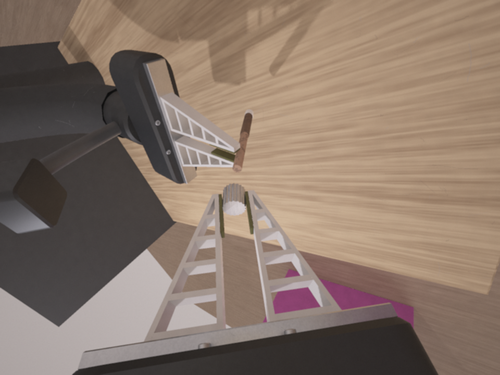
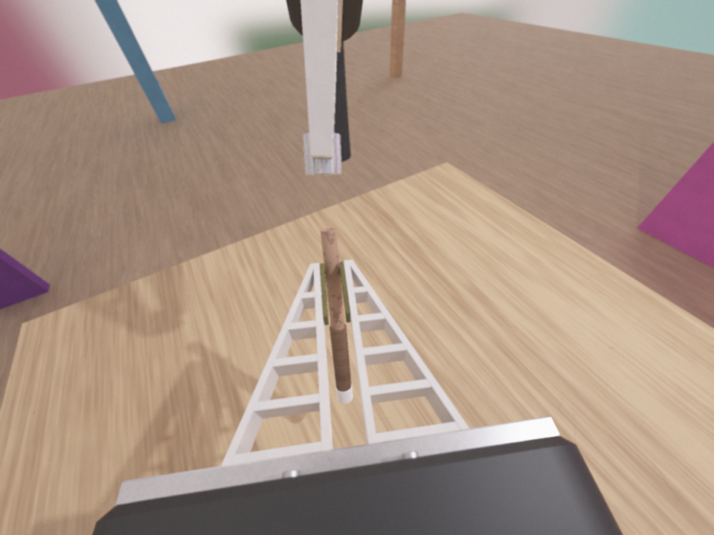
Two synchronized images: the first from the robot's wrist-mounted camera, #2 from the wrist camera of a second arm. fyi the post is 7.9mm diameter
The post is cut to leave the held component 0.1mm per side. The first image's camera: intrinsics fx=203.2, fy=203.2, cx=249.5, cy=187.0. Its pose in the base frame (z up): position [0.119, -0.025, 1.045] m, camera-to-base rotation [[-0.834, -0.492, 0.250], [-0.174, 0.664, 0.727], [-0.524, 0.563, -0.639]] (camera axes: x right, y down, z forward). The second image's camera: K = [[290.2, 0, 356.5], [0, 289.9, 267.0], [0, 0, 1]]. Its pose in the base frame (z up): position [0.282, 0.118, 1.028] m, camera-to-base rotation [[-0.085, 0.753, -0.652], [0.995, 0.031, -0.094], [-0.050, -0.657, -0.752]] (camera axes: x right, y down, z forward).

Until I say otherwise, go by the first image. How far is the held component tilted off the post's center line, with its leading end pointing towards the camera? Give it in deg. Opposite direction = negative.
1
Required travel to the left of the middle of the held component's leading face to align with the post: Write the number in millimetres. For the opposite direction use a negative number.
1.5
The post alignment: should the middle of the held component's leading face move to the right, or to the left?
Left
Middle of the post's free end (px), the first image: (237, 168)
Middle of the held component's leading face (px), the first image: (234, 190)
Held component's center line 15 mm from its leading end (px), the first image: (234, 206)
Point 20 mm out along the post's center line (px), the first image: (233, 185)
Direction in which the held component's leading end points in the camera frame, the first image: [-0.04, -0.72, 0.69]
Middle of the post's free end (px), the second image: (328, 229)
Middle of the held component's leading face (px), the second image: (323, 174)
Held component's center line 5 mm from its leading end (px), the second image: (322, 162)
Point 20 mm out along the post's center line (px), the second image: (324, 187)
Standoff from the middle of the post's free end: 25.9 mm
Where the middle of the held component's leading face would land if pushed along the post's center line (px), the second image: (328, 228)
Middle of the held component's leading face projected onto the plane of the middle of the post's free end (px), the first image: (238, 169)
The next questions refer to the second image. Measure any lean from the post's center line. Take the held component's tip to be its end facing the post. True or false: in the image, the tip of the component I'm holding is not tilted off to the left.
False
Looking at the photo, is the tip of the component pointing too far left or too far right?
It's pointing too far left.
